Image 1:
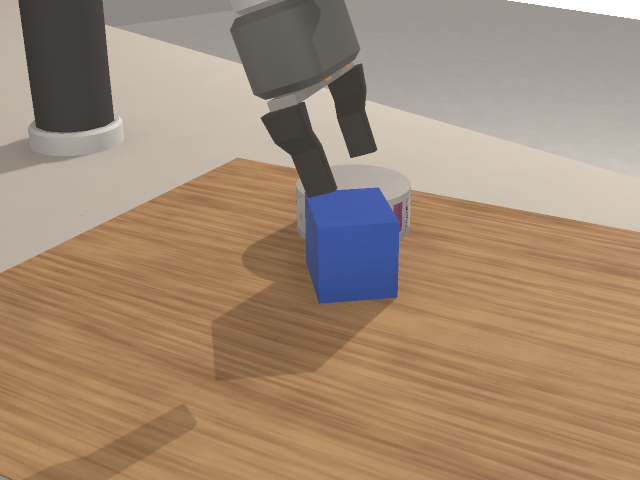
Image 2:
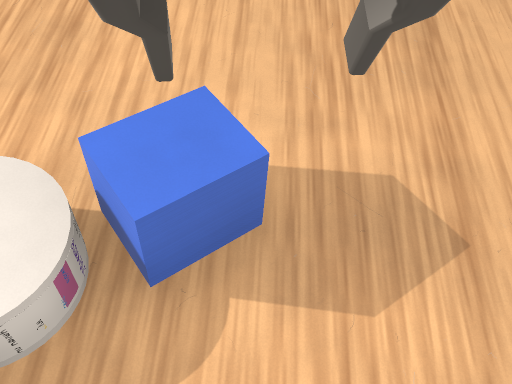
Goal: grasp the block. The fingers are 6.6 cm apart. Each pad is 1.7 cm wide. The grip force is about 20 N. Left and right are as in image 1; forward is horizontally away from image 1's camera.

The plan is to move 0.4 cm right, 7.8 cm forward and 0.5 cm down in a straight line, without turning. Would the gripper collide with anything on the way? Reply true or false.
false
